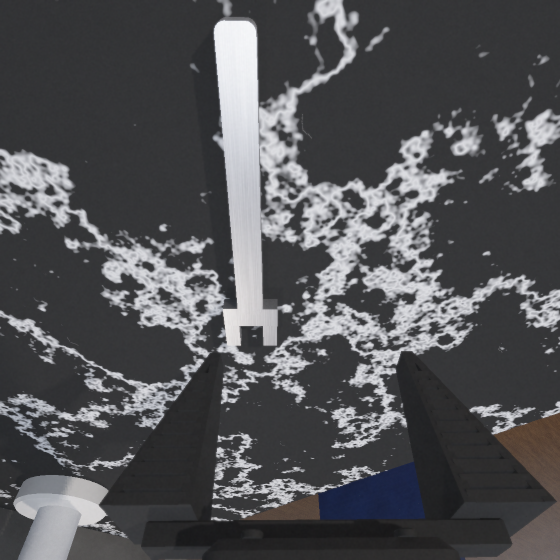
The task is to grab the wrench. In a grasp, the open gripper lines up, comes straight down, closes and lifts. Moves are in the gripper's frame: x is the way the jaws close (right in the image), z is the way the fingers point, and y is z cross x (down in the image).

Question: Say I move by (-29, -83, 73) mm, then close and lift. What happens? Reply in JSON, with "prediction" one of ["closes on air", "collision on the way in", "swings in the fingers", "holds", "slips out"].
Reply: {"prediction": "holds"}

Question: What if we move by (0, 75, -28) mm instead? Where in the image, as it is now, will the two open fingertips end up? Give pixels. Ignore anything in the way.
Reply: (234, 521) and (379, 520)

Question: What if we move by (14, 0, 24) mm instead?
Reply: (264, 311) and (419, 310)

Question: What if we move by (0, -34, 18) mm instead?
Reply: (216, 252) and (405, 251)

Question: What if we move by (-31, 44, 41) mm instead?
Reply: (180, 348) and (301, 347)

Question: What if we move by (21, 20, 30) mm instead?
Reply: (281, 332) and (421, 331)

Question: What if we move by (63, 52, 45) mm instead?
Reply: (359, 349) and (476, 348)

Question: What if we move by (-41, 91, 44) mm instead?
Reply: (178, 394) and (282, 393)

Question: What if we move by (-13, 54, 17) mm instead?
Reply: (211, 401) and (340, 400)
